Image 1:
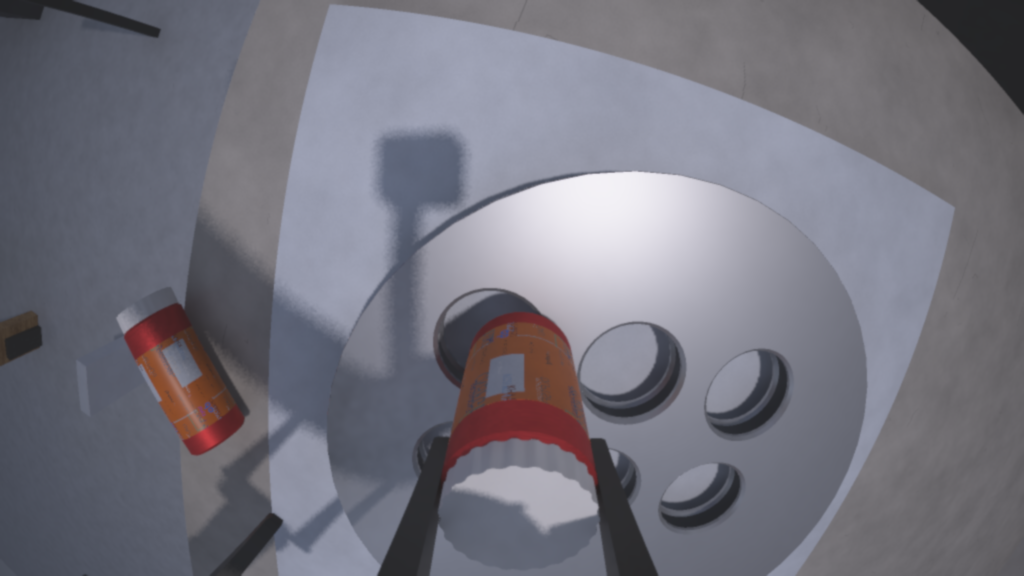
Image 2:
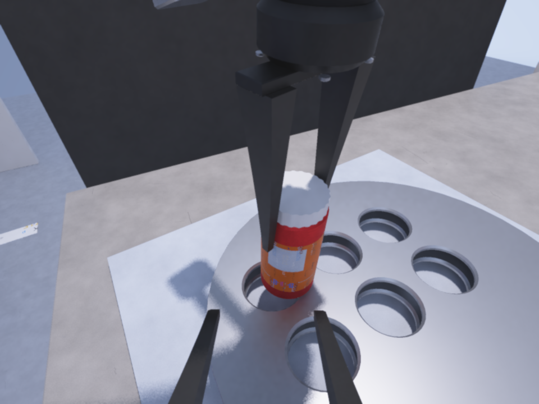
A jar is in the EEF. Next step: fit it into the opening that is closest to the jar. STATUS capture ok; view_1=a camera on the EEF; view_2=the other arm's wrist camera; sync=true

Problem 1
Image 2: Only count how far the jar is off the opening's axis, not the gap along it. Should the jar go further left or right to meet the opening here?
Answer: left
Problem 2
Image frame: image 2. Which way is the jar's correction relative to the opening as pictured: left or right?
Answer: Left
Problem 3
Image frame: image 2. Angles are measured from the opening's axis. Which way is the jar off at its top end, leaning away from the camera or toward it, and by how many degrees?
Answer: Toward the camera, 4°
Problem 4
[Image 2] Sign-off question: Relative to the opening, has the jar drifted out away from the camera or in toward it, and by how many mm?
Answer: Out away from the camera, 6.1 mm
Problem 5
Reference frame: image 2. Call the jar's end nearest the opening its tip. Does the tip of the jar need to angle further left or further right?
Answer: Further right
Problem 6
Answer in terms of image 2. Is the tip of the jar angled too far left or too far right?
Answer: Too far left
